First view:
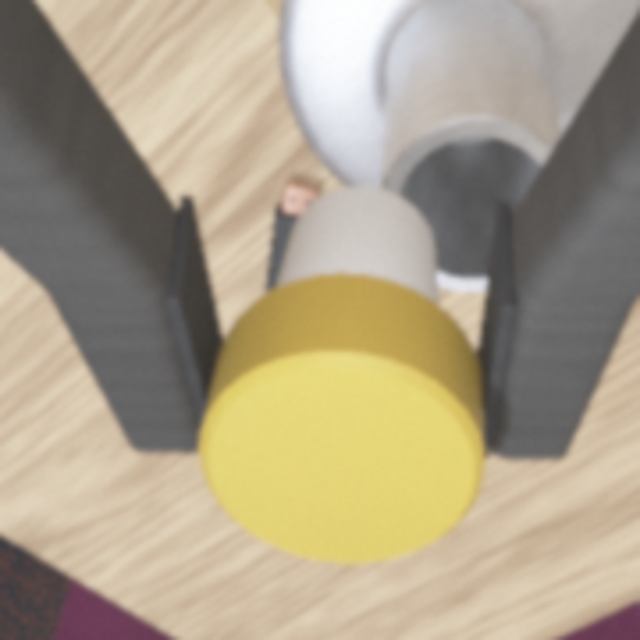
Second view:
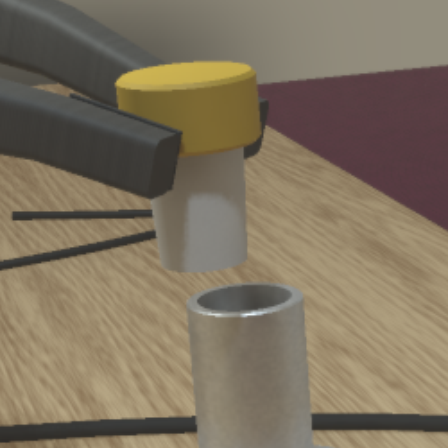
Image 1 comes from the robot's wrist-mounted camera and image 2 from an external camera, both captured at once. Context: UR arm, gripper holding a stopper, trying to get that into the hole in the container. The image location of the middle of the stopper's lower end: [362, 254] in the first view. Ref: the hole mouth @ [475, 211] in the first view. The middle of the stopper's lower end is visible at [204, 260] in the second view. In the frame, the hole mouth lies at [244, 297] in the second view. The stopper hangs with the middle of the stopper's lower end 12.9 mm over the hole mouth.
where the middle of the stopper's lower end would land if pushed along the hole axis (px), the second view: [209, 316]
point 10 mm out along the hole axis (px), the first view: [477, 251]
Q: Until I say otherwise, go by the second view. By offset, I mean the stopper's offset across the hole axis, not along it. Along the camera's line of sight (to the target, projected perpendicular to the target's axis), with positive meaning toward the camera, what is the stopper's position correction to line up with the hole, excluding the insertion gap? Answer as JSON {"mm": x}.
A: {"mm": -12.9}
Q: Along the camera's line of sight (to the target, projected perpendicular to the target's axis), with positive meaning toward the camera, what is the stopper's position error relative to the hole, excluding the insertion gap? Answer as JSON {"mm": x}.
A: {"mm": 12.9}
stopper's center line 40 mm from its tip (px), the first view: [342, 463]
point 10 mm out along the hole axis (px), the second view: [241, 255]
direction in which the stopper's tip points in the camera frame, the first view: [0.03, -0.75, 0.66]
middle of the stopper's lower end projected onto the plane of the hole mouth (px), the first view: [365, 202]
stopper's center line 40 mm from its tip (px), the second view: [186, 80]
